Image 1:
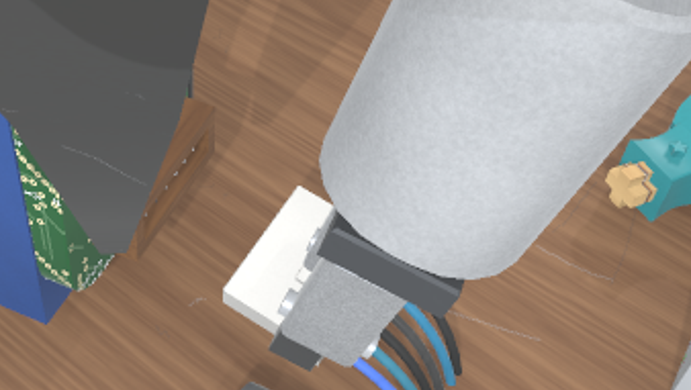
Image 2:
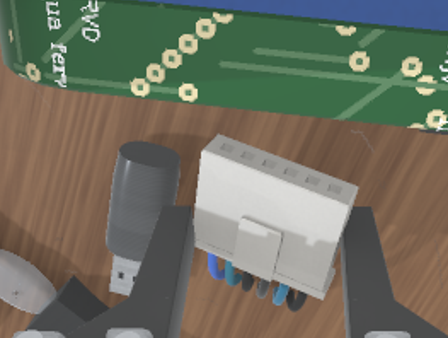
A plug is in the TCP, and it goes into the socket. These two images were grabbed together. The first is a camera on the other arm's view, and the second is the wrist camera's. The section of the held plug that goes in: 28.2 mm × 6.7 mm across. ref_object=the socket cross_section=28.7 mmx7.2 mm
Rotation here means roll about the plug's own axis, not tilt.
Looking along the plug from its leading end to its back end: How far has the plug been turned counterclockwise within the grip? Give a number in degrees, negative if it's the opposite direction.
-20
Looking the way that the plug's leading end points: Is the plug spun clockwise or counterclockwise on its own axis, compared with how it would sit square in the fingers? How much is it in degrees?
counterclockwise, 20°
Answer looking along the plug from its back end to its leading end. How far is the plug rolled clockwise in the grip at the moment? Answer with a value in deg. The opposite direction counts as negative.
-20
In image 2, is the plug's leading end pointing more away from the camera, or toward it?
toward
